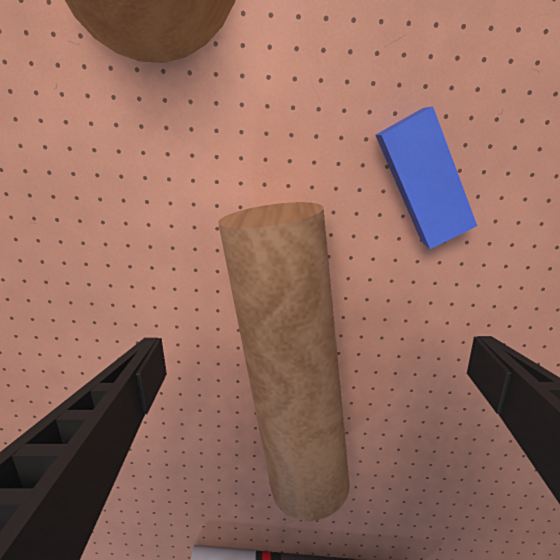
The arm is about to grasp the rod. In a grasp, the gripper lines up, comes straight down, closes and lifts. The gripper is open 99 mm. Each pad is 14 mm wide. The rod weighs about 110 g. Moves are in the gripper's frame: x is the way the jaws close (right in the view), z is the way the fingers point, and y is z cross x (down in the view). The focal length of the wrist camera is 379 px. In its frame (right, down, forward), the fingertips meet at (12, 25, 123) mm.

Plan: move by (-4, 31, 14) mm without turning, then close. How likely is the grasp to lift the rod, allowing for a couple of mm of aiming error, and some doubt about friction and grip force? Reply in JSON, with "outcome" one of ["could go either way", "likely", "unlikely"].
{"outcome": "unlikely"}

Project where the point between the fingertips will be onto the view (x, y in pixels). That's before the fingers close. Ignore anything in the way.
(300, 404)

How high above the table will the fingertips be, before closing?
47 mm
